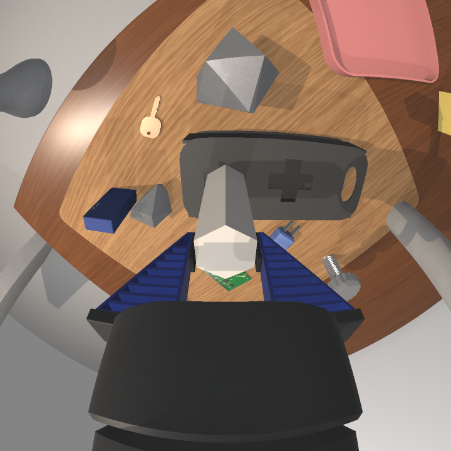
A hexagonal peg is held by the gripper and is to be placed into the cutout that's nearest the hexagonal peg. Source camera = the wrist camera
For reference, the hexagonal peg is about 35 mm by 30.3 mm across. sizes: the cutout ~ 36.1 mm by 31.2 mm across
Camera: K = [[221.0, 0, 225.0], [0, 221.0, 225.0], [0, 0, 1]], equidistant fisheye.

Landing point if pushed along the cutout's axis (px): [225, 180]
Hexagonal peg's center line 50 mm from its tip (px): [225, 212]
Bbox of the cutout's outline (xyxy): [204, 162, 239, 197]
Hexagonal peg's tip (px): [225, 183]
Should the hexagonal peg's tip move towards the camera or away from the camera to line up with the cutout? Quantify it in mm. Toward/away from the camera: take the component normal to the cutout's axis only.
Away, 0.1 mm
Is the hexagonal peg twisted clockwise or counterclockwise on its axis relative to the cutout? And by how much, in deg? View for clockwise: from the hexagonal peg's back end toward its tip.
0°
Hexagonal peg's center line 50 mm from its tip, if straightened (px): [225, 212]
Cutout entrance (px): [221, 180]
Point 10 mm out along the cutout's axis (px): [221, 184]
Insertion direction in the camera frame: [0.00, -0.54, 0.84]
